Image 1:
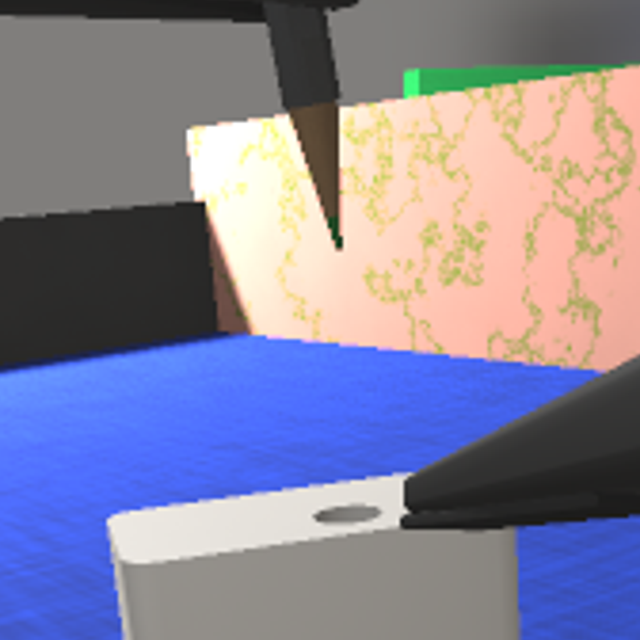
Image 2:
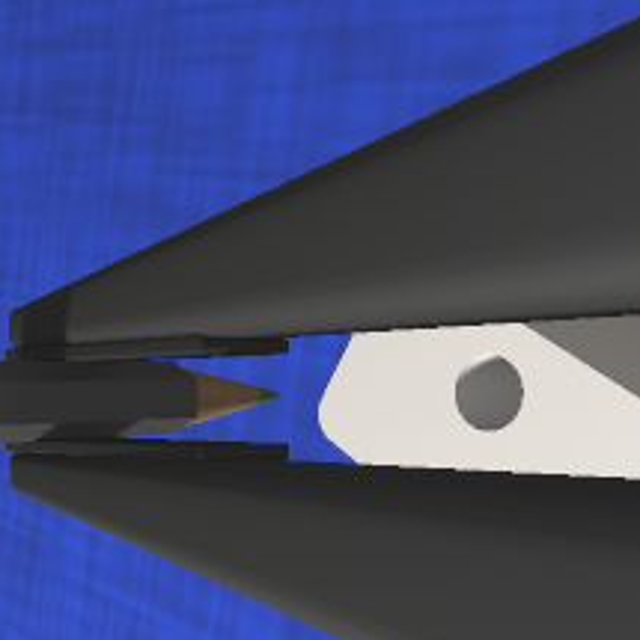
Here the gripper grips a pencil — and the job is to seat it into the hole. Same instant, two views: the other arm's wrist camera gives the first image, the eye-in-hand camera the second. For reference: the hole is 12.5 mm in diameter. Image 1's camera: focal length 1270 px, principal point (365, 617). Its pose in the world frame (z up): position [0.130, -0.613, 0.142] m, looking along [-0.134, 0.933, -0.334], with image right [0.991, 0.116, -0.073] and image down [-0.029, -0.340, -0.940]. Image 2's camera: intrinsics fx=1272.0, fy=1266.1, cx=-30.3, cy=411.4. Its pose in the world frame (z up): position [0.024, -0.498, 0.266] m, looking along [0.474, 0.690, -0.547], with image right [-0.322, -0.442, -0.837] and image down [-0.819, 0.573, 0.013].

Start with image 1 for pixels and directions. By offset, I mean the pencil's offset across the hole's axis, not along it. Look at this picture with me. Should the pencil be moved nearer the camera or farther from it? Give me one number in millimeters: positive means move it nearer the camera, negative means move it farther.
+2 mm
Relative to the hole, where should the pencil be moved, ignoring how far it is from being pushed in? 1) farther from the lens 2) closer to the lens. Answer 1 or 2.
2
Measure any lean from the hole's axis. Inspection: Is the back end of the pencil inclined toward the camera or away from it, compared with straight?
The back end is inclined 6° toward the camera.
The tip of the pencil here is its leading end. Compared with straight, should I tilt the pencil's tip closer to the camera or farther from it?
Closer to the camera.
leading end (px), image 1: (339, 250)
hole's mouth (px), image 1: (348, 514)
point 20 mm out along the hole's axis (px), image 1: (339, 402)
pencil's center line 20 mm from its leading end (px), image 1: (316, 125)
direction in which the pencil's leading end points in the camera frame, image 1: [0.18, 0.89, 0.42]
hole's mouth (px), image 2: (488, 393)
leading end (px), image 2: (276, 395)
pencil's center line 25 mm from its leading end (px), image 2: (164, 398)
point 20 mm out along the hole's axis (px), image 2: (407, 393)
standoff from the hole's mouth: 45 mm
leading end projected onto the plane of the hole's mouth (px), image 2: (471, 393)
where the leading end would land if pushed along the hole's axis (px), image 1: (359, 510)
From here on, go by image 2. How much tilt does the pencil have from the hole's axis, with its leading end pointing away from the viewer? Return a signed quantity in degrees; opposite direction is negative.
8
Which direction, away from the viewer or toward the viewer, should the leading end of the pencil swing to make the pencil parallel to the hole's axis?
toward
